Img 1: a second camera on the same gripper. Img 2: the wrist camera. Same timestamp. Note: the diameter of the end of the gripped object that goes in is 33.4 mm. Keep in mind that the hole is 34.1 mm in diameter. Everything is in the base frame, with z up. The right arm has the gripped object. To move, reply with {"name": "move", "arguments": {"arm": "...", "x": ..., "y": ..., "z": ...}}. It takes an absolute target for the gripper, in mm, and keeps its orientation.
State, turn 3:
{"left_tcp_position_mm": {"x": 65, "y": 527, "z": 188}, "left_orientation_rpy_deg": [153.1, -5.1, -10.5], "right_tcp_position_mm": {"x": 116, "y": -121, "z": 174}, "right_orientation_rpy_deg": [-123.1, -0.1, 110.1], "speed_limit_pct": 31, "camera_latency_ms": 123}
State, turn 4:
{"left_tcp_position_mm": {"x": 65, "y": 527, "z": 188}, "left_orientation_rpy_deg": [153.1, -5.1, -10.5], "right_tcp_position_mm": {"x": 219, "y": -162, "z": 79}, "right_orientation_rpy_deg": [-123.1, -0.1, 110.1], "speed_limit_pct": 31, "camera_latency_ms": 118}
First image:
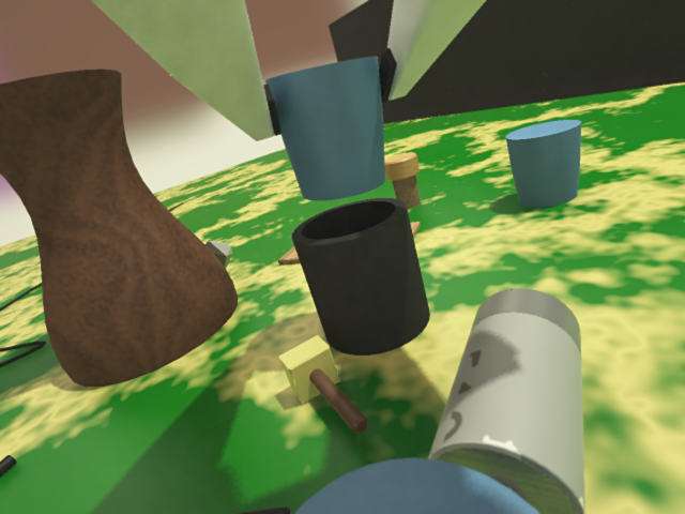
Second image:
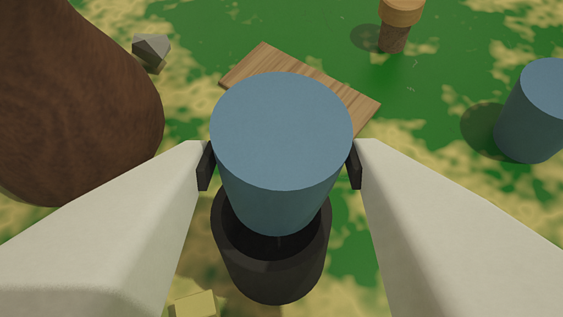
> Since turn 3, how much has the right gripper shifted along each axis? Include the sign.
{"x": 103, "y": -41, "z": -95}

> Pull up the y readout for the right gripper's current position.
-162 mm
